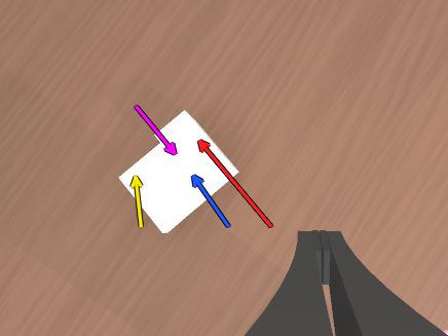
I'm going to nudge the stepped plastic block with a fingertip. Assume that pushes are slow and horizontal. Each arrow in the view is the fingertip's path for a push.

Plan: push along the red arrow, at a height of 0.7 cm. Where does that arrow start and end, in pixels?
From (270, 226) to (200, 141)

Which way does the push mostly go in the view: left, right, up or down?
up

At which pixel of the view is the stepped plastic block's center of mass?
(186, 166)

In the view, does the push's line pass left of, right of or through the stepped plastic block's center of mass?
Right of it

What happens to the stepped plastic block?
It slides, and turns counterclockwise by about 45° (seen from above).
